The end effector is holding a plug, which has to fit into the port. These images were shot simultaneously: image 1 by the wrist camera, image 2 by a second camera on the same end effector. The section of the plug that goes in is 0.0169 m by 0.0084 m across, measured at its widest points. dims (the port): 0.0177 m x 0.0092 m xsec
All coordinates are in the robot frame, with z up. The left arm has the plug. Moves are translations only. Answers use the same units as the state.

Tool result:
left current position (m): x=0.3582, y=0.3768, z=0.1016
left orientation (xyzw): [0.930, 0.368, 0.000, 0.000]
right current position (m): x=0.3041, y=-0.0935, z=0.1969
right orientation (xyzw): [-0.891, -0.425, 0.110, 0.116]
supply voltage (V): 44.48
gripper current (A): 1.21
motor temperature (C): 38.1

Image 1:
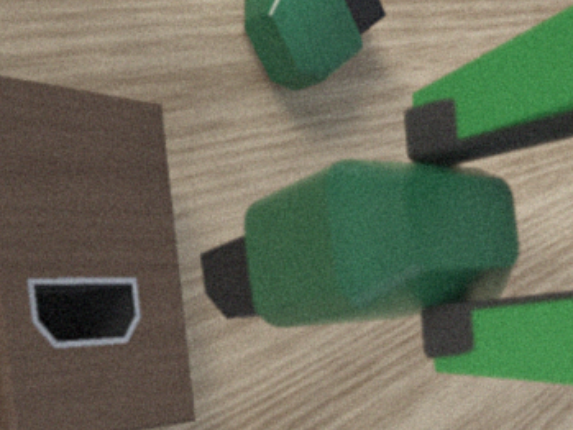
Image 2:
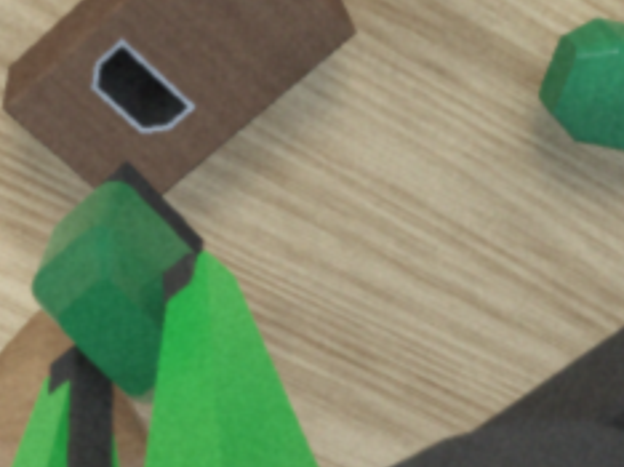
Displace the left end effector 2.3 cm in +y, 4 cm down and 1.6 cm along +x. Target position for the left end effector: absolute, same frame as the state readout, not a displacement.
x=0.3742, y=0.3998, z=0.0616

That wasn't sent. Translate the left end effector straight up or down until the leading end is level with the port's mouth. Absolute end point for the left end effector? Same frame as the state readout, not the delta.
x=0.3582, y=0.3768, z=0.0603
